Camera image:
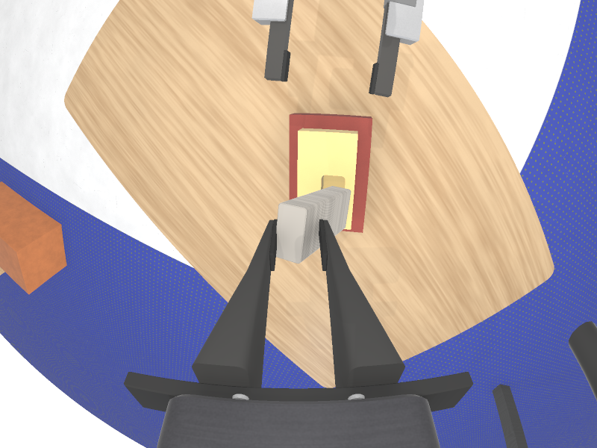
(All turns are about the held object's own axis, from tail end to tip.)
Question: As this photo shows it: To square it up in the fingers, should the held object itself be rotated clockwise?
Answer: No
